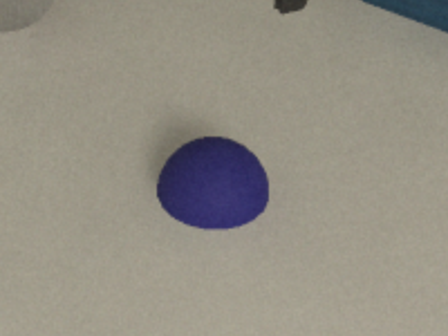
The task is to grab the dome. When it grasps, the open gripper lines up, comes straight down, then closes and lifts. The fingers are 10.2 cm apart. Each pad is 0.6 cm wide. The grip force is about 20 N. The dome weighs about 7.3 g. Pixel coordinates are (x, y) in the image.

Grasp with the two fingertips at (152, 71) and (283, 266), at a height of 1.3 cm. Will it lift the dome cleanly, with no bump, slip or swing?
No
